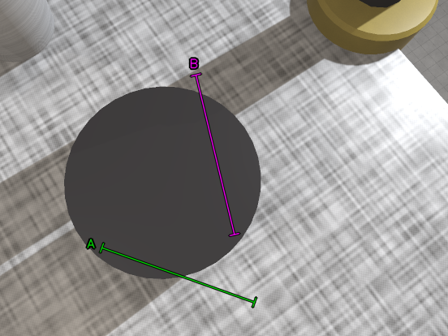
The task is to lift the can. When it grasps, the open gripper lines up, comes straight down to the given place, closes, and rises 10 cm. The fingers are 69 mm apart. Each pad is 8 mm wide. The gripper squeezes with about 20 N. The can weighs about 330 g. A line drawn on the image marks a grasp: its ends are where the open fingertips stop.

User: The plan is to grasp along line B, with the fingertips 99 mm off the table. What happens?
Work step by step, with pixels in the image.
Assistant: Open fingertips: (195, 75) and (234, 234)
Way in: a finger hits the can at (230, 234).
Answer: A finger hits the can on the way in.
